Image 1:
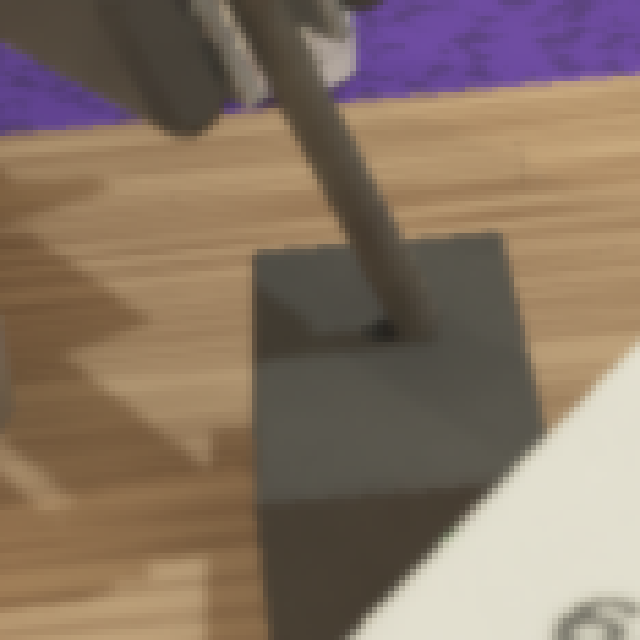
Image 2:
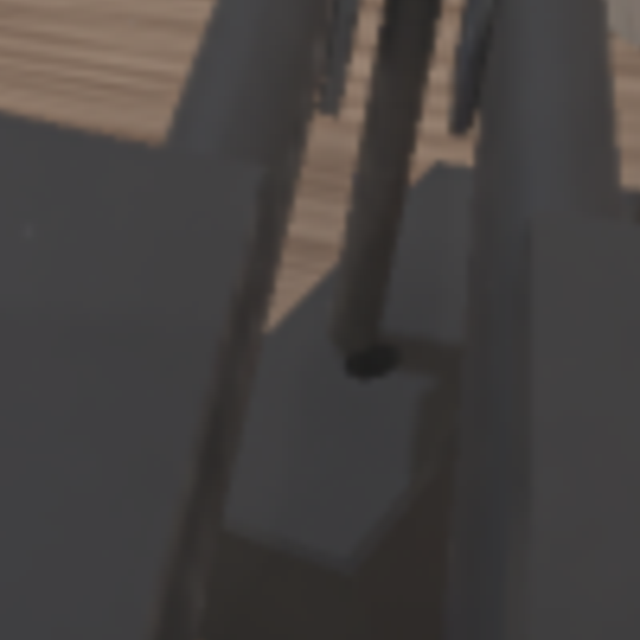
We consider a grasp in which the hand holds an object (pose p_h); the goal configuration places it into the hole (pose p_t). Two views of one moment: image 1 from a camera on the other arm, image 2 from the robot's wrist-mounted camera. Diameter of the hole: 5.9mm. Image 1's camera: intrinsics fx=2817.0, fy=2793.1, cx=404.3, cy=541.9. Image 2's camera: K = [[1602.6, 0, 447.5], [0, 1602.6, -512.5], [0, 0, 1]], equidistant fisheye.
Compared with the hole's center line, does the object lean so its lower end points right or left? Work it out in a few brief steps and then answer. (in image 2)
Lower end at [352, 334]
30 mm back along its center line: [393, 113]
If it were straight, that would be at [281, 106]
The difference has a component of 104.2 px right
At about 10.17 px/mm, that's 104.2 / 10.17 = 10.2 mm
Its top leans asin(10.2 / 30) = 20° that way, so its lower end points left
Answer: left
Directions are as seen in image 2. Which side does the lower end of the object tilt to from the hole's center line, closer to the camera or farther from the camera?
farther
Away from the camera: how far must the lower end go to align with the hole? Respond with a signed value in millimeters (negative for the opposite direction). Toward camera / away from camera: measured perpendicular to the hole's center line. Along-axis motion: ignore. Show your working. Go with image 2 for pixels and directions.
Image 2: lower end at [352, 334], hole at [371, 360]
Image 1: lower end at [418, 324], hole at [386, 329]
Let g be the gap along the axis, d the offset away from image 2's camera, and s the offset to the right in image 2
s ≈ -1.1 mm
In image 2 it looks 3.4 mm out along the axis: 0.78 g + 0.62 d = 3.4
In image 1 it looks 0.2 mm out along the axis: 0.91 g - 0.29 d - 0.3 s = 0.2
Solving: g = 1.1 mm, d = 4.0 mm
Answer: -4.0
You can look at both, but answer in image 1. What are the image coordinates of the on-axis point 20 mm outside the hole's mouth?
[373, 162]
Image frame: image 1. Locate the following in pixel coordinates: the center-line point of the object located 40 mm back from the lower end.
[270, 31]
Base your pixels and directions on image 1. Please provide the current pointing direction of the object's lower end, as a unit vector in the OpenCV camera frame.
[0.38, 0.71, 0.59]
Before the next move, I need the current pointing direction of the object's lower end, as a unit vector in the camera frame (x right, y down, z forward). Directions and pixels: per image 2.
[-0.16, 0.97, 0.20]
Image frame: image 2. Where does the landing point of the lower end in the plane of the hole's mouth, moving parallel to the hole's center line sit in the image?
[355, 342]
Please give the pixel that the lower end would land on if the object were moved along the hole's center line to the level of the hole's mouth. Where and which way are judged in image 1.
[419, 334]
